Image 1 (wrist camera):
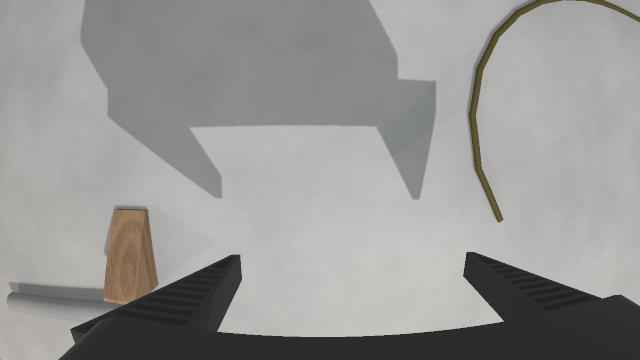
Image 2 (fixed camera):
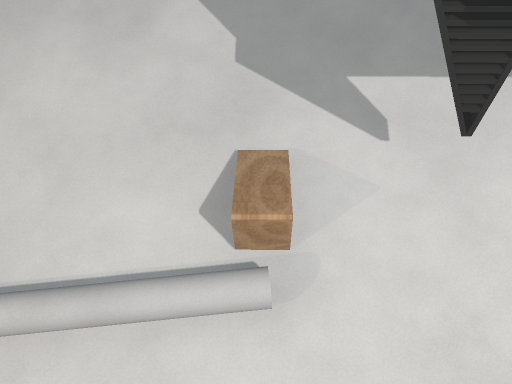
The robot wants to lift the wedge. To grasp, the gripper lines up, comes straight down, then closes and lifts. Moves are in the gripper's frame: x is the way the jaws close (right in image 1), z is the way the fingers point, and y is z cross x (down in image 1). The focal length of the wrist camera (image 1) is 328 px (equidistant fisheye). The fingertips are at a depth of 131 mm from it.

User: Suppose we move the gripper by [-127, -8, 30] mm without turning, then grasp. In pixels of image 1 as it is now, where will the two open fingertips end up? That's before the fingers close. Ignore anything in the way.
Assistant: [60, 218] and [194, 227]

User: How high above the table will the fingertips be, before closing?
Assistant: 13 mm

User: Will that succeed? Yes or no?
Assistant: No

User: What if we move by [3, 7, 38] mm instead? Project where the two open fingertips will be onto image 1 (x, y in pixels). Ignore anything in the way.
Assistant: [263, 251] and [440, 249]
